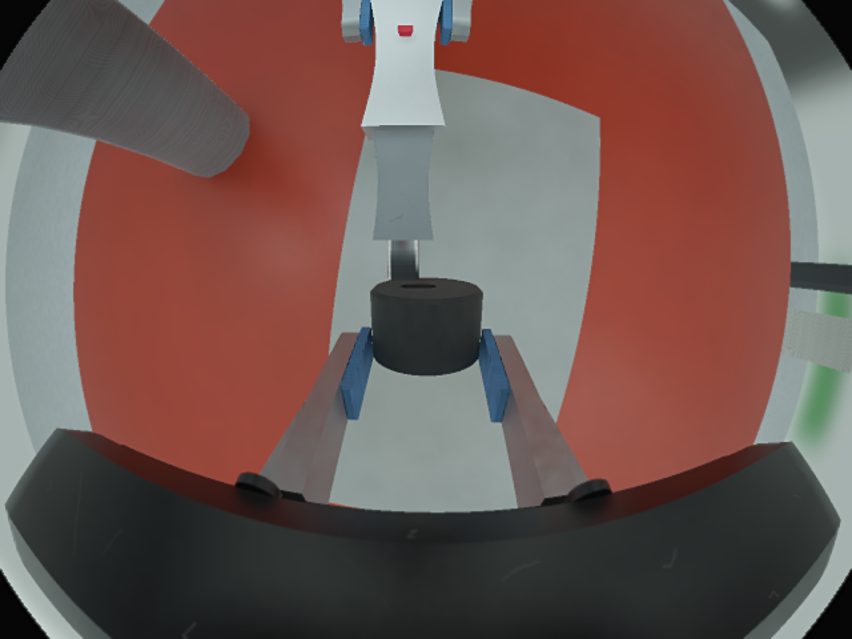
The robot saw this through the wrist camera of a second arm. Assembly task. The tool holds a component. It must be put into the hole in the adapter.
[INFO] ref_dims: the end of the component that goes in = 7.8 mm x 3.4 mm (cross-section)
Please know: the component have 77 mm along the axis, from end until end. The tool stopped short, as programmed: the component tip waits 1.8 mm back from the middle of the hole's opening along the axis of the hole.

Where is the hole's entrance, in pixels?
(418, 286)
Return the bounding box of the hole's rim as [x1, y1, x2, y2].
[400, 284, 436, 288]
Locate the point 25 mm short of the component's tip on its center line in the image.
(403, 177)
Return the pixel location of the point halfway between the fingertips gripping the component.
(405, 35)
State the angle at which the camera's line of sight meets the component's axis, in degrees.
80°
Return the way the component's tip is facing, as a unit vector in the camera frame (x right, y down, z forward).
[-0.01, 0.95, 0.30]
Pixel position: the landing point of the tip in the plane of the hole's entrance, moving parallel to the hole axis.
(403, 286)
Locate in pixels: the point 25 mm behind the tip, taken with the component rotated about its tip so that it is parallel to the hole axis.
(403, 177)
